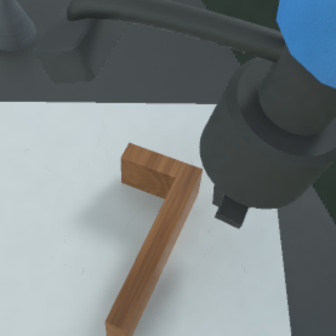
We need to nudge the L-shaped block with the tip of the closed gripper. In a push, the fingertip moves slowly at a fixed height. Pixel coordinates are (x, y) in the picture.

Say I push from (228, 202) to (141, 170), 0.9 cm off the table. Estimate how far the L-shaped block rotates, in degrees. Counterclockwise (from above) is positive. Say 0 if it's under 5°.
34
